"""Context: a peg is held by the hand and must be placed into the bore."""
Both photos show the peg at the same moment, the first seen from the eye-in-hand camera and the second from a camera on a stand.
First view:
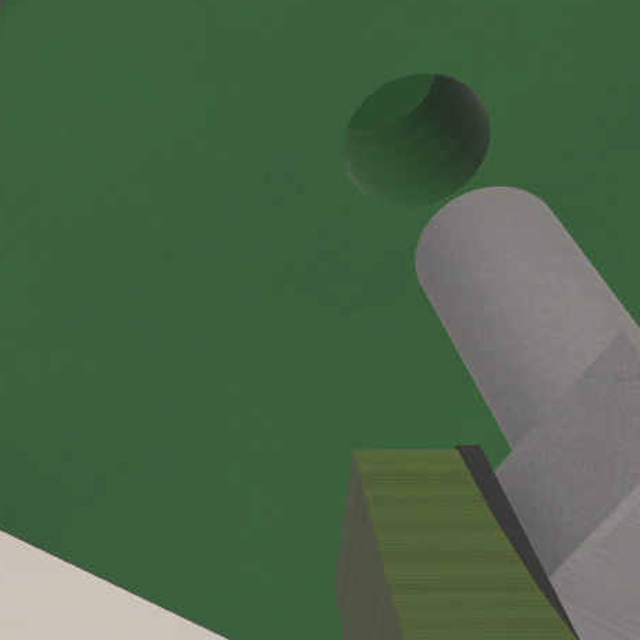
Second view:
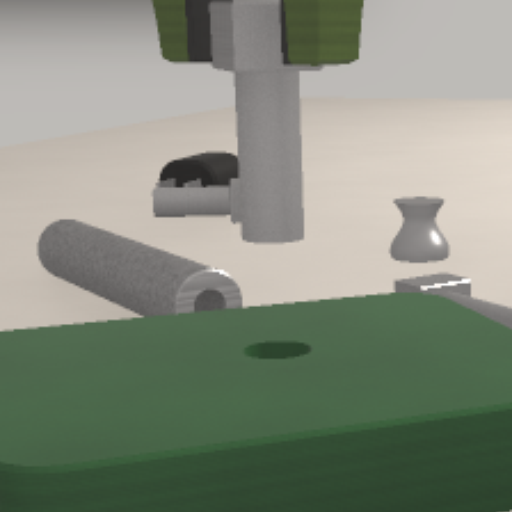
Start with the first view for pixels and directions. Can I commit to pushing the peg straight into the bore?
Yes. It's lined up and straight, so push it straight in.
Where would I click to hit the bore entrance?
(416, 141)
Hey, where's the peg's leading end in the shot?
(487, 251)
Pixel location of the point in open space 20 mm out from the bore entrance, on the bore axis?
(476, 238)
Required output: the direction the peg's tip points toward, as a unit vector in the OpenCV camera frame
[-0.01, -0.48, 0.88]
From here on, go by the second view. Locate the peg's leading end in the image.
(273, 238)
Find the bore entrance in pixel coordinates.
(277, 349)
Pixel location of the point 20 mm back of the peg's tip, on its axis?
(269, 133)
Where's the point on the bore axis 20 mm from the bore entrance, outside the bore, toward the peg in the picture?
(272, 250)
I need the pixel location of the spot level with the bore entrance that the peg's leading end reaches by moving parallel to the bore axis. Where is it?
(278, 349)
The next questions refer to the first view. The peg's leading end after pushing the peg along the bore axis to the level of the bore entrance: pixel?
(417, 141)
